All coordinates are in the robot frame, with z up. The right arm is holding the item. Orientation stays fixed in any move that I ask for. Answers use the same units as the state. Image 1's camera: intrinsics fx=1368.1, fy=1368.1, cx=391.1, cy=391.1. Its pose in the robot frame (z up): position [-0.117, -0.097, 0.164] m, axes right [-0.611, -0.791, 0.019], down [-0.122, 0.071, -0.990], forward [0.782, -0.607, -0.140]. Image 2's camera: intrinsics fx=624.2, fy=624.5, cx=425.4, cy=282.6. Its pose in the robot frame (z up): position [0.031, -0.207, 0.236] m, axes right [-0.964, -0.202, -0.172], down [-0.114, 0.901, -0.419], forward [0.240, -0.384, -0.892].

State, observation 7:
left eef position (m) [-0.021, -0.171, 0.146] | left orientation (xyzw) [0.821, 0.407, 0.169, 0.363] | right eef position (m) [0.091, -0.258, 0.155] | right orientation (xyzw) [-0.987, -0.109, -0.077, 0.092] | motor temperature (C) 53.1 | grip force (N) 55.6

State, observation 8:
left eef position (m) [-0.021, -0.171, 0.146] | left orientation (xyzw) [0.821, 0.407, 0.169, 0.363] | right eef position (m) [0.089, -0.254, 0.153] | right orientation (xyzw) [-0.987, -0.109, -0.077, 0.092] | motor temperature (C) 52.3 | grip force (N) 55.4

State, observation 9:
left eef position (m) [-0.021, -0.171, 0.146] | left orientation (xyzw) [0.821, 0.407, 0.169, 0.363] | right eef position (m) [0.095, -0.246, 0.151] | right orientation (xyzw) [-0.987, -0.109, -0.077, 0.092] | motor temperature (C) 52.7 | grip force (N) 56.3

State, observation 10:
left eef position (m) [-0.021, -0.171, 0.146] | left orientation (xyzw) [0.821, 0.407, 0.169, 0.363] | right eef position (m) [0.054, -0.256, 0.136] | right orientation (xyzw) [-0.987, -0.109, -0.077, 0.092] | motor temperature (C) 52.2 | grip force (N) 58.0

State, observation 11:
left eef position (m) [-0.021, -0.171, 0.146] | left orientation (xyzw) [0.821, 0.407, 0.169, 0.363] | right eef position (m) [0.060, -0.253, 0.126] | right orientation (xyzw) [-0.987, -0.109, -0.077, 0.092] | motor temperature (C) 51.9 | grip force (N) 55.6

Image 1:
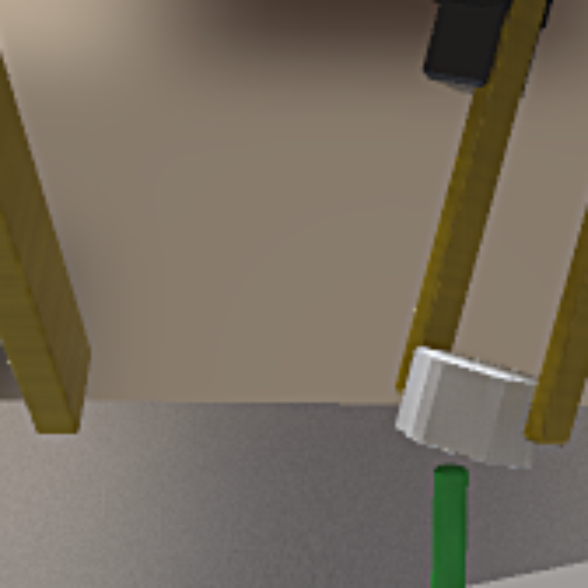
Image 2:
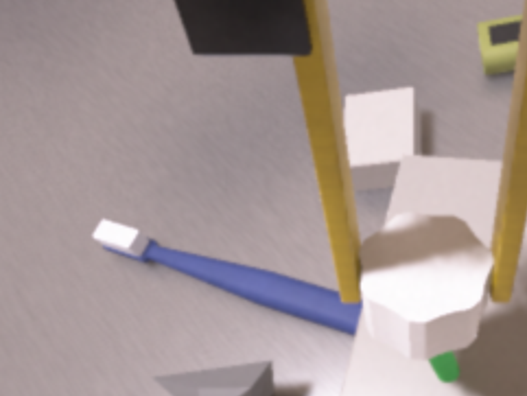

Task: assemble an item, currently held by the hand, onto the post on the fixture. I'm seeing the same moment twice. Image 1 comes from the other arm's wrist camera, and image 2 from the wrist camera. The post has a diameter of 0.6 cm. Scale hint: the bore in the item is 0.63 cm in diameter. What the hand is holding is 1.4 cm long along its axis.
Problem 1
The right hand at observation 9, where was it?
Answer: [0.095, -0.246, 0.151]
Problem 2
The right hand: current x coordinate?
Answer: 0.060 m
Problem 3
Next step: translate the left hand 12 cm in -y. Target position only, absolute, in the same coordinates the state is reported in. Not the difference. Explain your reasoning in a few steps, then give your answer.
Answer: Now at [-0.021, -0.171, 0.146]
Move by [0.000, -0.120, 0.000]
x: -0.021 + 0.000 = -0.021
y: -0.171 - 0.120 = -0.291
z: 0.146 + 0.000 = 0.146
Answer: [-0.021, -0.291, 0.146]
